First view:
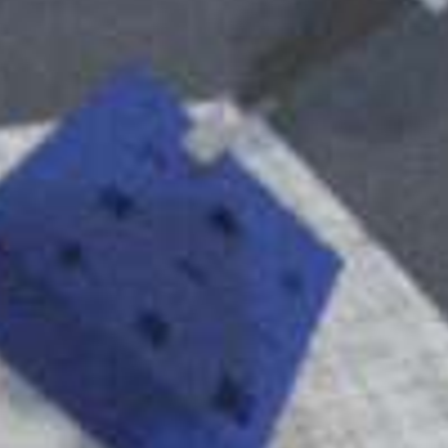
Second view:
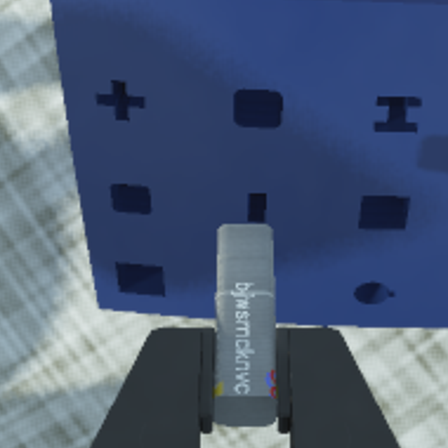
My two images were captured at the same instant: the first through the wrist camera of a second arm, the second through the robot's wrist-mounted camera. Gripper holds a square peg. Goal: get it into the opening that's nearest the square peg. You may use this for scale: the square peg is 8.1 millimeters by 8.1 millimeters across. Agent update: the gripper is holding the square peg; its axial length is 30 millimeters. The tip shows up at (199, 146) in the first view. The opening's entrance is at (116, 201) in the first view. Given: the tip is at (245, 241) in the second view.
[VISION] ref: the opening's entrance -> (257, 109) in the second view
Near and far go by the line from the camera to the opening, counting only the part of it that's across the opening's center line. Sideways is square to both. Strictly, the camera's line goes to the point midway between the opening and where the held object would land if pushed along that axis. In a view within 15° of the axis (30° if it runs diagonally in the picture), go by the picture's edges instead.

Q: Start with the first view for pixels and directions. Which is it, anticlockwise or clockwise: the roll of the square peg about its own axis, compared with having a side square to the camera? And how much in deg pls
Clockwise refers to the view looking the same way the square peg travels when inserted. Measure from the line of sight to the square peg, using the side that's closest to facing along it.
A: Unclear from this view: somewhere between 3° clockwise and 46° anticlockwise. I'd look again from closer, or from another side.

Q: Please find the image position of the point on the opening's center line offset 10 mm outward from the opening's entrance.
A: (140, 177)

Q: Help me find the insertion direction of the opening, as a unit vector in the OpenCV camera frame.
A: [-0.62, 0.57, 0.54]

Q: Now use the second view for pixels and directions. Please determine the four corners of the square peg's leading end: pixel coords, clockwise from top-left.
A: (218, 223), (273, 224), (270, 259), (218, 258)

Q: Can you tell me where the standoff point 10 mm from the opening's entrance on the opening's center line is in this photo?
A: (253, 146)

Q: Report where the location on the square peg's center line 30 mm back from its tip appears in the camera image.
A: (245, 410)

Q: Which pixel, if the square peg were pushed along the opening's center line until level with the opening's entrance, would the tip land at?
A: (257, 129)

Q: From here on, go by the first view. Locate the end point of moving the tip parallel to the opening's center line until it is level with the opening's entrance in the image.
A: (131, 214)
